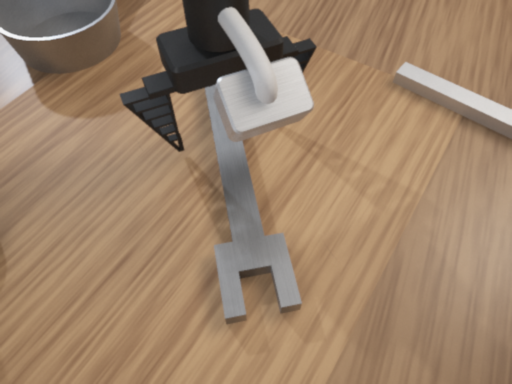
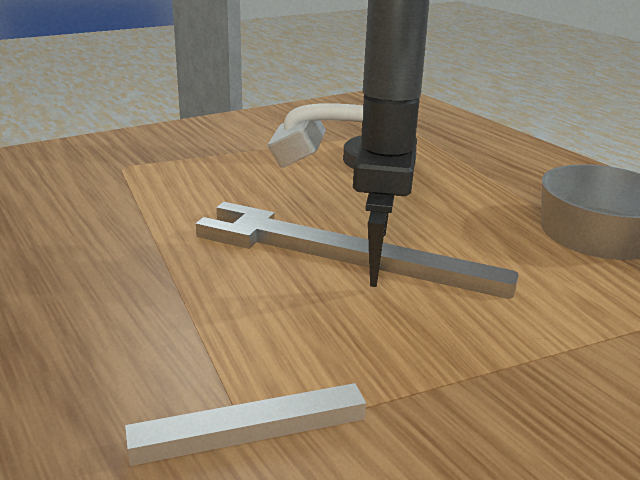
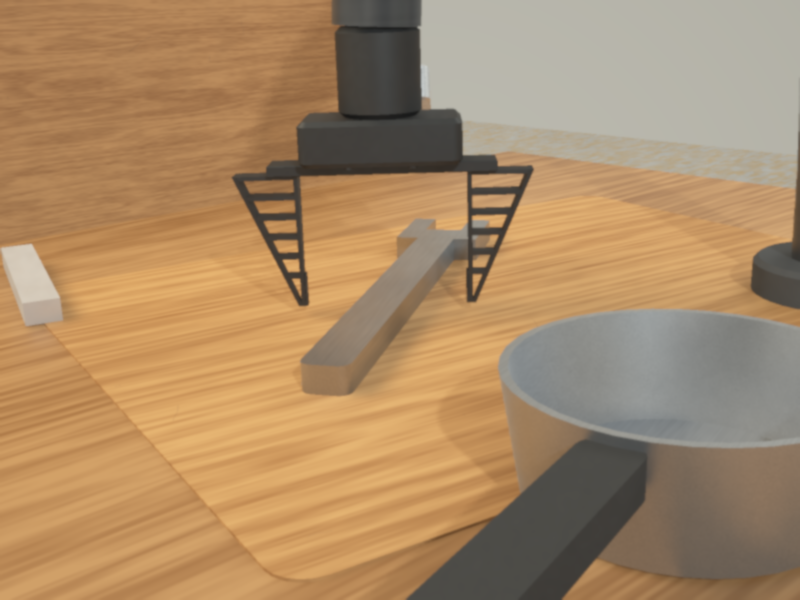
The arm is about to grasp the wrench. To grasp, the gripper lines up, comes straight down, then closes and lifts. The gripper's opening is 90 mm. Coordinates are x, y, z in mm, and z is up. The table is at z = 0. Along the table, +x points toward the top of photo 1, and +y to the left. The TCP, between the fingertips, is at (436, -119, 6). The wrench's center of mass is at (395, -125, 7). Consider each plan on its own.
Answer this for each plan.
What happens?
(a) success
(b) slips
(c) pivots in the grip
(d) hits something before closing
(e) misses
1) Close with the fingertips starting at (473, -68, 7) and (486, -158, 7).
c
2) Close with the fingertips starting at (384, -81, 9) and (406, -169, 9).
a
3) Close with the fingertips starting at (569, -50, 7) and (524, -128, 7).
b
